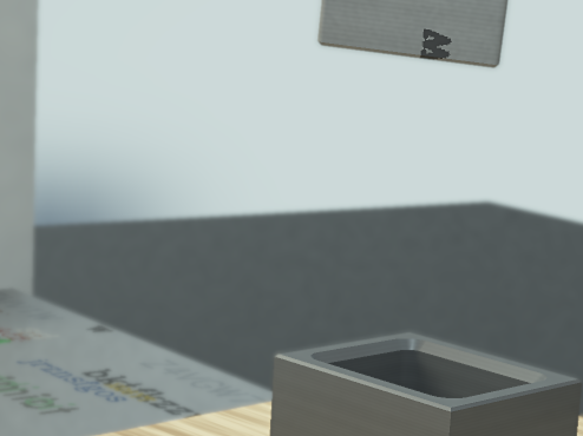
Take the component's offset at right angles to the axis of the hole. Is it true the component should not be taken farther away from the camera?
No
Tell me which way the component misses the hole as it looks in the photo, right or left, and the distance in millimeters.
Left, 5.6 millimeters
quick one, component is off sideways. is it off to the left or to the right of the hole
to the left
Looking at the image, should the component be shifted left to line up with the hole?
No
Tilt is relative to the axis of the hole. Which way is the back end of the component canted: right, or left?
It's canted right.
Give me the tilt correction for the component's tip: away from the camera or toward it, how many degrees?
Toward the camera, 2.2°
